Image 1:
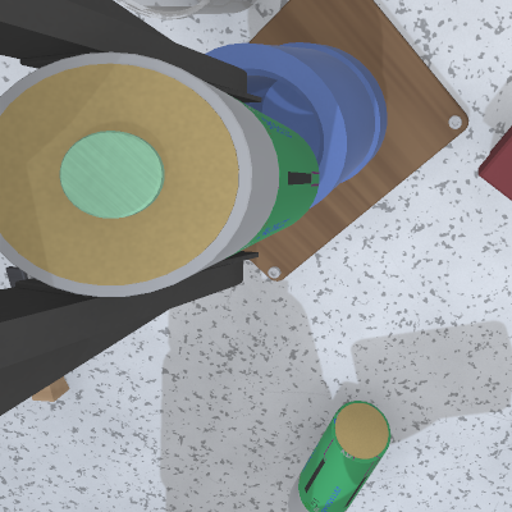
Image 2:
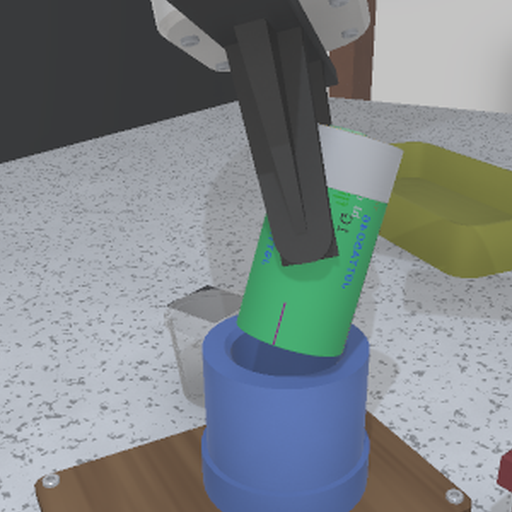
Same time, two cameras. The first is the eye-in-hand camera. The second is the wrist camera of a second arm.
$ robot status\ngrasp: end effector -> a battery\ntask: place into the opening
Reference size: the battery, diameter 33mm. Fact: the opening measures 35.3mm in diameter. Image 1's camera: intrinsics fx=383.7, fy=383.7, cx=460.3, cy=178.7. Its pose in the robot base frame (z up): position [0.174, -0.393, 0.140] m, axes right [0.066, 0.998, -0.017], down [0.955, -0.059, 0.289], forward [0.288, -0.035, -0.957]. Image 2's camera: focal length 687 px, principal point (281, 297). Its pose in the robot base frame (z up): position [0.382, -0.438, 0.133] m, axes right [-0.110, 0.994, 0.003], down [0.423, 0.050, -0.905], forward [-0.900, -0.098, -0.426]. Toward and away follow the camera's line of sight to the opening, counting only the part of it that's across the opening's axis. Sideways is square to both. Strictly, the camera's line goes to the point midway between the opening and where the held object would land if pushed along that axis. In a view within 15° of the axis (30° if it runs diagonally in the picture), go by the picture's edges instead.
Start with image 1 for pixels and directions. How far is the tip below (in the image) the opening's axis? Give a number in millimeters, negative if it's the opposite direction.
10.8
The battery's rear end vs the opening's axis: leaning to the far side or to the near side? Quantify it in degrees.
18 degrees to the near side
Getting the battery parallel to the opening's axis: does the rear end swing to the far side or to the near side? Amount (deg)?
18 degrees to the far side
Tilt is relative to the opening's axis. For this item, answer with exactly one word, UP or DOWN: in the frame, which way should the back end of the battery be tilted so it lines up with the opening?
DOWN
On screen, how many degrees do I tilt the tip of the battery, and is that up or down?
10°, up
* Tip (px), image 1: (259, 177)
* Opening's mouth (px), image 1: (259, 135)
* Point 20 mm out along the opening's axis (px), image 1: (218, 150)
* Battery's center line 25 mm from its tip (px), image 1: (225, 176)
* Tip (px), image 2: (289, 337)
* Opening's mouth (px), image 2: (285, 343)
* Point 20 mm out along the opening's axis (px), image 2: (286, 286)
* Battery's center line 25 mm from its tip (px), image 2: (312, 257)
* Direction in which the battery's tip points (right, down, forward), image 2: [-0.27, 0.95, 0.18]
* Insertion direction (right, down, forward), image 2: [0.00, 0.90, 0.43]
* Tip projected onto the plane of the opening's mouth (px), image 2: (289, 361)
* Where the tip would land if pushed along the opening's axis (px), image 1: (273, 169)
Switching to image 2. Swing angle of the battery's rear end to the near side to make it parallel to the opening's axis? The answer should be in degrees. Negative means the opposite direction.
15
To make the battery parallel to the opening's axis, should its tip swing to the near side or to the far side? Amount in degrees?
15 degrees to the far side
